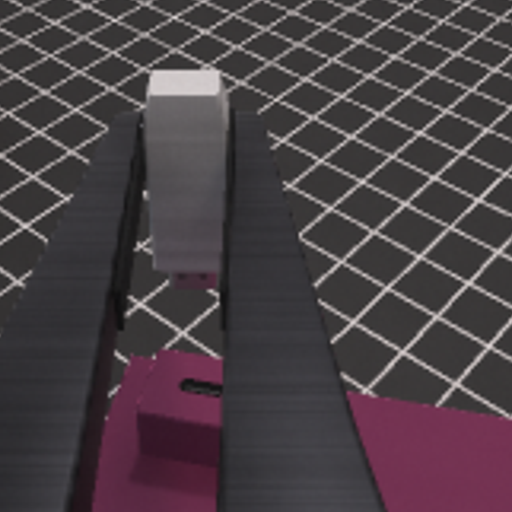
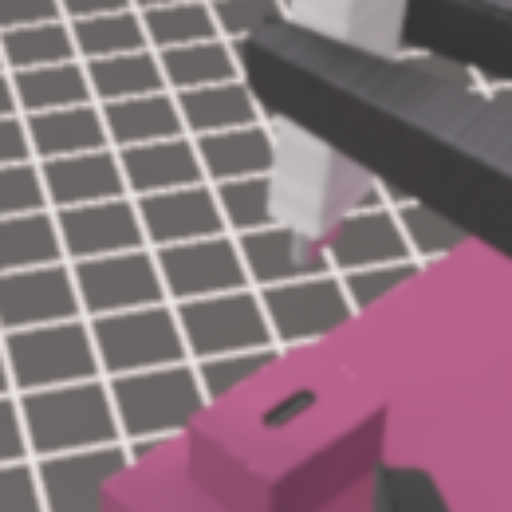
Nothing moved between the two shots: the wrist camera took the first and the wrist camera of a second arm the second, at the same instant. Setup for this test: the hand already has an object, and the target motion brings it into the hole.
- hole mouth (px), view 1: (202,387)
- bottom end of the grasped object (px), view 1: (193,284)
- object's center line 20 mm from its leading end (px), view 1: (189,199)
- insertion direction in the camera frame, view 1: [0.00, 0.86, 0.51]
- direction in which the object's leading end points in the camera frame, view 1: [-0.01, 0.82, 0.57]
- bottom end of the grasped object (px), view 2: (314,246)
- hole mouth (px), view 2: (289,408)
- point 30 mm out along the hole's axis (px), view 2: (297,228)
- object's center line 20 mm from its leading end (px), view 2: (333,111)
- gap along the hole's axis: 28.8 mm
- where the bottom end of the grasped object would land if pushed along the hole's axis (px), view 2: (305,419)
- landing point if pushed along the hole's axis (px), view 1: (199,399)
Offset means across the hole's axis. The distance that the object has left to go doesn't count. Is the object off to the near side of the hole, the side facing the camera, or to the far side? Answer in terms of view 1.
near
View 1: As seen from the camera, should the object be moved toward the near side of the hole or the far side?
far
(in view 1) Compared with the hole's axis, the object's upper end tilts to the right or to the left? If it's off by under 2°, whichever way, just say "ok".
ok
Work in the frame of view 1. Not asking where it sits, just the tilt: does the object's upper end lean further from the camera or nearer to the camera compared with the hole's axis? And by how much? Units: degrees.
4° nearer
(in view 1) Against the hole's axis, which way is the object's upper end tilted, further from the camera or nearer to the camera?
nearer
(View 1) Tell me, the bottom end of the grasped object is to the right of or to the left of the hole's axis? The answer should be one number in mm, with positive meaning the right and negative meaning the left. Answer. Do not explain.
-0.7
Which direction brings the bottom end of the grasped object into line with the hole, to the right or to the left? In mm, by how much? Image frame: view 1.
0.7 mm right
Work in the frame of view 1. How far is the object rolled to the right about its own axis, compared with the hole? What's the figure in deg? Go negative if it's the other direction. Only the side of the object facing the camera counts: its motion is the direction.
12
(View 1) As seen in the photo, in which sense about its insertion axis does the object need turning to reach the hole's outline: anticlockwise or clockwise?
clockwise
